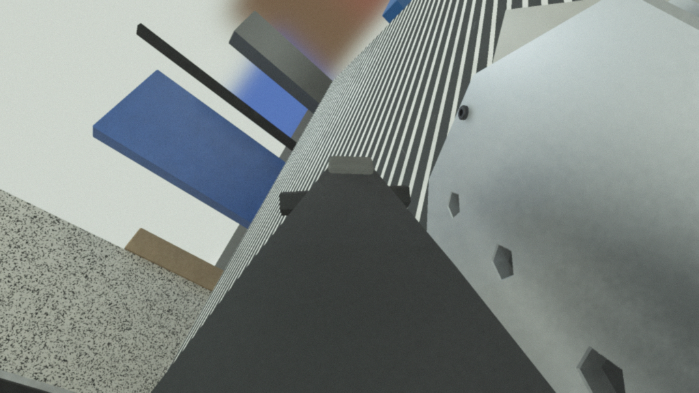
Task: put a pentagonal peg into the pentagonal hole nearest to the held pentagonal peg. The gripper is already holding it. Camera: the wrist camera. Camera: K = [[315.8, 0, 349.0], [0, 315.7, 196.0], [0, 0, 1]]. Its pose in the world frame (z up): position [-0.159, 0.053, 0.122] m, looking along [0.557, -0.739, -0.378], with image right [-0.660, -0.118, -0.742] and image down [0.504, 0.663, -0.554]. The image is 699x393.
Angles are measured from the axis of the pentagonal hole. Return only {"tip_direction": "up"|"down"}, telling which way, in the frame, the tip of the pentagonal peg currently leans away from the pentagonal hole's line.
{"tip_direction": "up"}
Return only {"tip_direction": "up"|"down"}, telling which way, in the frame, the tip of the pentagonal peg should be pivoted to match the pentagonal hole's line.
{"tip_direction": "down"}
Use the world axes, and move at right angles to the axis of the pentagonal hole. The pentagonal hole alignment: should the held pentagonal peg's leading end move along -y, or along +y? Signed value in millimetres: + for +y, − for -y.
4
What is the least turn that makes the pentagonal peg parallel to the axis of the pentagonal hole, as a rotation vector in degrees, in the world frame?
[1, -4, 0]
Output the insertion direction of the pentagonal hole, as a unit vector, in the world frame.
[-0.58, -0.21, -0.79]
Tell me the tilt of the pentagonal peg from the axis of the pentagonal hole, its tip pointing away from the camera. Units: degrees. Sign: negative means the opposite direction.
-2
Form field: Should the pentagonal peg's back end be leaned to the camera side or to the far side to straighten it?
The back end should be leaned 2° to the camera side.
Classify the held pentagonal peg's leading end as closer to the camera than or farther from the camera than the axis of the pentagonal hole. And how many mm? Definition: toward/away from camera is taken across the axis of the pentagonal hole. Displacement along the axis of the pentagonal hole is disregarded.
2 mm farther
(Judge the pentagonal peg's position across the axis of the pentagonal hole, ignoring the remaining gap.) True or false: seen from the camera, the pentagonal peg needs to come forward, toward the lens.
True
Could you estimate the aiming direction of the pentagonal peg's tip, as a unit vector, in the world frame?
[-0.63, -0.23, -0.74]
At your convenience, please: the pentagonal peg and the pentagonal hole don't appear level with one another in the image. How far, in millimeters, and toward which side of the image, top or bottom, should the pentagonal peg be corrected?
Toward the bottom, 3 mm
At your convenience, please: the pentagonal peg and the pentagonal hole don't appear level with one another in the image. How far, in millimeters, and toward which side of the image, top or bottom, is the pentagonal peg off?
Toward the top, 3 mm
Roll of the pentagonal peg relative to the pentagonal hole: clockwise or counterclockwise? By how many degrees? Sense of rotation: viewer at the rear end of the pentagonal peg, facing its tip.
0 degrees
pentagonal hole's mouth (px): x=453, y=204
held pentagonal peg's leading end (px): x=407, y=195
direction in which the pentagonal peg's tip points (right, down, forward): [0.99, -0.06, 0.09]
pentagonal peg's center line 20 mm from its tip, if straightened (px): x=350, y=195
